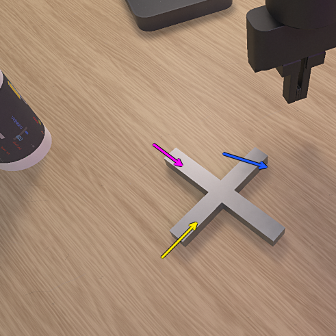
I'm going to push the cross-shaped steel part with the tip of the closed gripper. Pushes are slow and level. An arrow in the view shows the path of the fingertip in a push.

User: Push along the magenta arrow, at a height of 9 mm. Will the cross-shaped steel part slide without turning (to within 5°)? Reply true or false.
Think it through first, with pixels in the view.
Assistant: The push goes from (153, 144) to (181, 165).
In the view, it goes mostly right.
The center of mass is at (221, 194).
The push's line passes through the center of mass.
Pushing right, through the center of mass, slides it with almost no turn.
Answer: true
